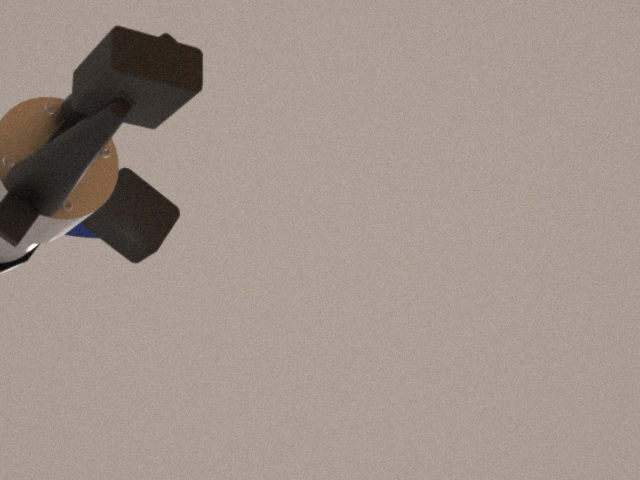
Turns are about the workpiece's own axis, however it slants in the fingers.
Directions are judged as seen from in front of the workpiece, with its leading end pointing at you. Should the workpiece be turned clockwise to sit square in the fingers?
Yes

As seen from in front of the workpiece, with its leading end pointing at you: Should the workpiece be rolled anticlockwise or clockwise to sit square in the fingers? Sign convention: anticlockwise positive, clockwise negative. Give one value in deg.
-30

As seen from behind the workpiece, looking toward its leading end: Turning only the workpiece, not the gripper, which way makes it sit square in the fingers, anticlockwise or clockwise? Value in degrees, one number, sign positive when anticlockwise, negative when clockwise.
+30

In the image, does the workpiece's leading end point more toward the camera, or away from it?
Toward

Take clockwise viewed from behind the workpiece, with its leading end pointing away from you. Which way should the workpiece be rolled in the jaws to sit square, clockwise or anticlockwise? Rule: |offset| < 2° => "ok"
Anticlockwise
